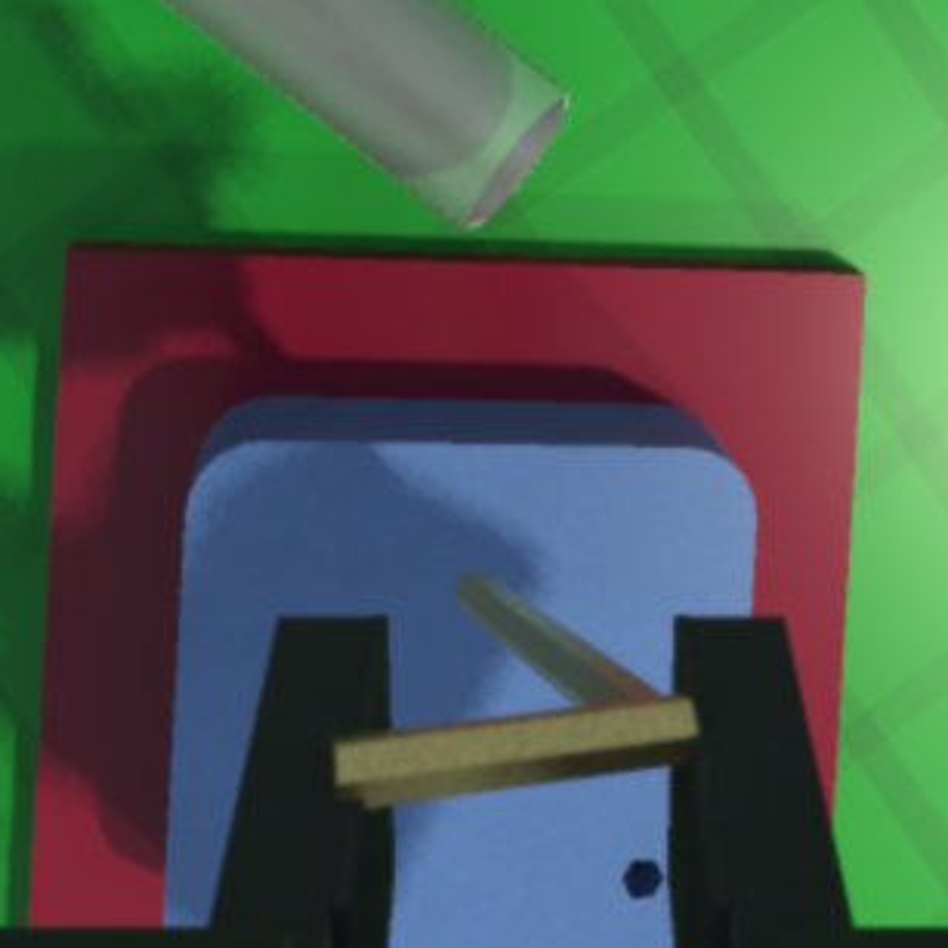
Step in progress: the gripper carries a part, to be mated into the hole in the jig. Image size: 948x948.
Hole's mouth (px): [642, 878]
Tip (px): [473, 590]
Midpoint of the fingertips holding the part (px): [531, 746]
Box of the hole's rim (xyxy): [622, 859, 663, 898]
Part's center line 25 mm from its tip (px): [535, 638]
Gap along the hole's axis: 9.2 mm
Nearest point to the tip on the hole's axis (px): [660, 938]
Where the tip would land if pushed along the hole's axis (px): [465, 550]

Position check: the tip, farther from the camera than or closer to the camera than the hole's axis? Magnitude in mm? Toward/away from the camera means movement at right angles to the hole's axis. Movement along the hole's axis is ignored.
38.2 mm closer

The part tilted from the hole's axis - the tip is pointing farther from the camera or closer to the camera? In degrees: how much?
13.1° farther

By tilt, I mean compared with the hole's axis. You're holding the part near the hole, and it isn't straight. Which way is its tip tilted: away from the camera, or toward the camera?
away

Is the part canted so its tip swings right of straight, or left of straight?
Left
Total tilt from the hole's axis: 16.8°
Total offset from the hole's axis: 39.3 mm
